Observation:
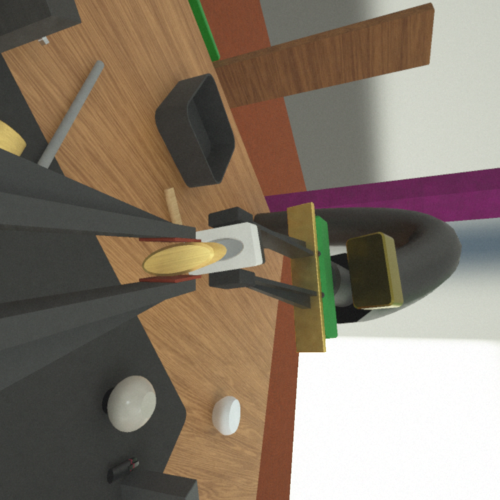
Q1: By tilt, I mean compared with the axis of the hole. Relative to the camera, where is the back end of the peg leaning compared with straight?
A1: Toward the camera

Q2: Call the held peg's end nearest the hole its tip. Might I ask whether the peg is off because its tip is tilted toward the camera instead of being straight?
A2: No

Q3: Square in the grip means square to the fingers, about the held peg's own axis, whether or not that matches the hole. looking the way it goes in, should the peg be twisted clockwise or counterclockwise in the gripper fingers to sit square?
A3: clockwise

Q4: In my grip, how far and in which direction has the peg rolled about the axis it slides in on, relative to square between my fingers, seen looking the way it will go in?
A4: 12° counterclockwise

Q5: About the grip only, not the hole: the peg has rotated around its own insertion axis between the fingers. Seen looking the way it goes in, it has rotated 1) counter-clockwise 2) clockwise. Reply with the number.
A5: 1

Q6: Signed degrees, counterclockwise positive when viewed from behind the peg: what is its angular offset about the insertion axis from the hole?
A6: +3

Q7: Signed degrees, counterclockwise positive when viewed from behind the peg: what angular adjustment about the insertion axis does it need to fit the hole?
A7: -3

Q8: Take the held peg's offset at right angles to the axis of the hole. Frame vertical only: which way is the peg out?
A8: Toward the bottom
